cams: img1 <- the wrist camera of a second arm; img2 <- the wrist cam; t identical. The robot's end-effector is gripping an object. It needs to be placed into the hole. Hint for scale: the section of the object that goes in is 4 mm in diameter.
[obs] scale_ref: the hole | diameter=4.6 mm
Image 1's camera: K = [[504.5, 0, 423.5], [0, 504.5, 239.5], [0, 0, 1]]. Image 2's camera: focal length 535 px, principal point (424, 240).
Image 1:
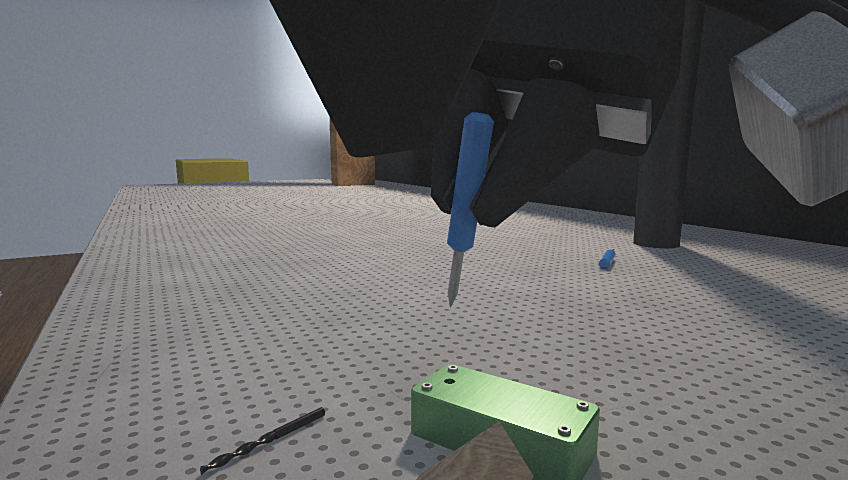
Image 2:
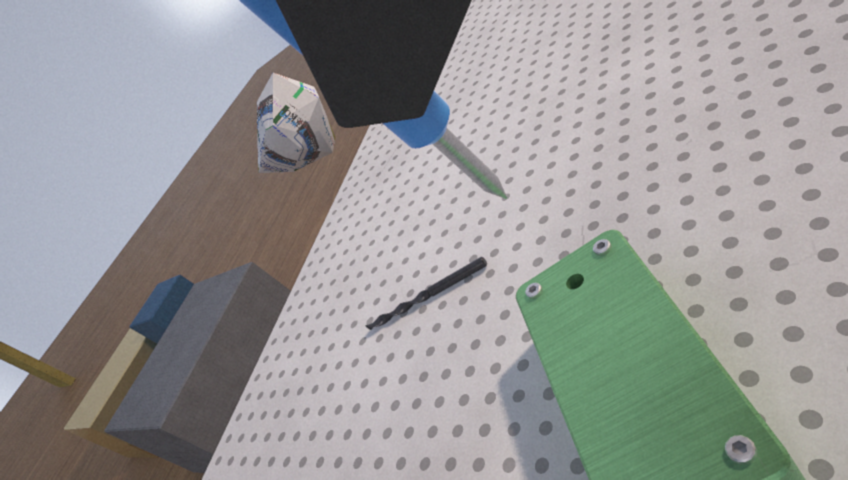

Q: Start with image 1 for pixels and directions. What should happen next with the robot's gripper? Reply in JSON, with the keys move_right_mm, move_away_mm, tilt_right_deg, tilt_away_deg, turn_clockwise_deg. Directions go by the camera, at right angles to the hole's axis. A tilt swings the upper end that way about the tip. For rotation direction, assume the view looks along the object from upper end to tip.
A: {"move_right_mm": -0.1, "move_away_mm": 0.0, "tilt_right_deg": -7, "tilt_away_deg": 9, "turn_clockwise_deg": 0}
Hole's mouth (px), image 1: (449, 381)
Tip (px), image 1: (450, 307)
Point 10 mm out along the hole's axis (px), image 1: (449, 357)
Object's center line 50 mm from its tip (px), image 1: (469, 181)
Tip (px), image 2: (506, 198)
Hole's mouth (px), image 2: (574, 281)
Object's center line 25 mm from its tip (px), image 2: (431, 128)
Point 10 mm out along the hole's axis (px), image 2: (554, 256)
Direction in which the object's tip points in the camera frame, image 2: [0.63, 0.44, 0.64]
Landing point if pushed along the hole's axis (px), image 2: (575, 281)
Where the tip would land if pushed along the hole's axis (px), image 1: (449, 381)
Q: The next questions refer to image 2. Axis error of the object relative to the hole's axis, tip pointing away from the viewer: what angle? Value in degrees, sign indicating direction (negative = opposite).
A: 11
